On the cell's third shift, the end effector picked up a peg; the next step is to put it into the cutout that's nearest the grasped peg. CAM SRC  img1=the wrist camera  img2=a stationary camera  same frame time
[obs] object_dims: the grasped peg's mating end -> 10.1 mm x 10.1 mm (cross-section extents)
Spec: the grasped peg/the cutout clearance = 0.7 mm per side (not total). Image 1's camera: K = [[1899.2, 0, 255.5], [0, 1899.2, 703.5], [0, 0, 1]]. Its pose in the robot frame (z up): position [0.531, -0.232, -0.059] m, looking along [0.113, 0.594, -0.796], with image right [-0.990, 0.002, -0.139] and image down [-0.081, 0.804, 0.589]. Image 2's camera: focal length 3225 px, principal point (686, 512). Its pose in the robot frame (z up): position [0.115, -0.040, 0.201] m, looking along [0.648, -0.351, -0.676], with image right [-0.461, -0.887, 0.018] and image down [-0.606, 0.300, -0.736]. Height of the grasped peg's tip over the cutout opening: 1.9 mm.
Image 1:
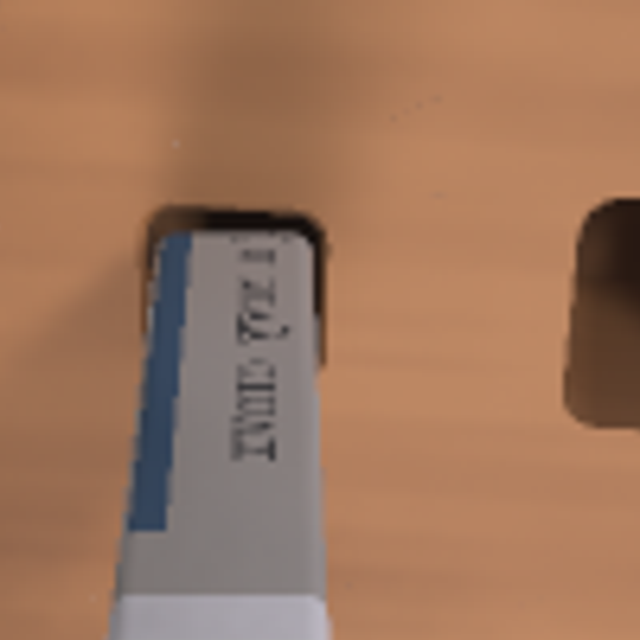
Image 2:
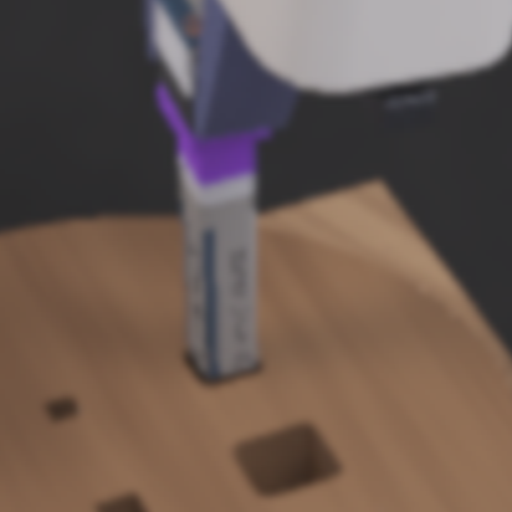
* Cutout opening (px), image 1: (233, 296)
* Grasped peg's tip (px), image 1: (234, 307)
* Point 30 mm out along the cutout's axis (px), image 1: (151, 528)
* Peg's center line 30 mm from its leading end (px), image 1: (225, 544)
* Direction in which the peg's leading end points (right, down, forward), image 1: [0.01, -0.59, 0.81]
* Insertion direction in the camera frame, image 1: [0.14, -0.59, 0.80]
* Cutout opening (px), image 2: (222, 360)
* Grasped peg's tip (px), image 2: (222, 353)
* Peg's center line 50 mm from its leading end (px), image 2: (216, 149)
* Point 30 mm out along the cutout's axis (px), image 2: (208, 228)
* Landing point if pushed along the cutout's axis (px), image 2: (223, 361)
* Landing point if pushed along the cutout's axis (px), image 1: (238, 295)

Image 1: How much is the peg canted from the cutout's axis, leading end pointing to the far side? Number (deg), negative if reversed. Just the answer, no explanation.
3

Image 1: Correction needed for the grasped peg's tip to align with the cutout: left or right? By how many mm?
Left, 0.3 mm

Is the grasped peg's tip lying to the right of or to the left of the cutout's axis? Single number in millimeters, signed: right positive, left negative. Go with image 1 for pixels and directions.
0.3

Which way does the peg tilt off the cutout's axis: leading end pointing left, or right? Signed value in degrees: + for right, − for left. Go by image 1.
-7

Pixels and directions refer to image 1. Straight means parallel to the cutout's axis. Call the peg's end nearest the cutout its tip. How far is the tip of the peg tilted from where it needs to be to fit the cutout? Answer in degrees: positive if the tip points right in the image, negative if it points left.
-7°

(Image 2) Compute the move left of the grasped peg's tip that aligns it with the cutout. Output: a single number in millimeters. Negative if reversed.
0.2

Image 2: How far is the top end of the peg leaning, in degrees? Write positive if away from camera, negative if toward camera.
-7°

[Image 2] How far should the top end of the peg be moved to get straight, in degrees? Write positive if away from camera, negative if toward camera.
+7°

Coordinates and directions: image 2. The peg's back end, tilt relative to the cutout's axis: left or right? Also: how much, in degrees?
Right, 3°

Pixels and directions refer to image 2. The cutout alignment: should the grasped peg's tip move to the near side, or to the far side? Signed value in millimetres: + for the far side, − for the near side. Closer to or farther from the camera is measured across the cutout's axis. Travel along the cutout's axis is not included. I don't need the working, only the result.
0.3
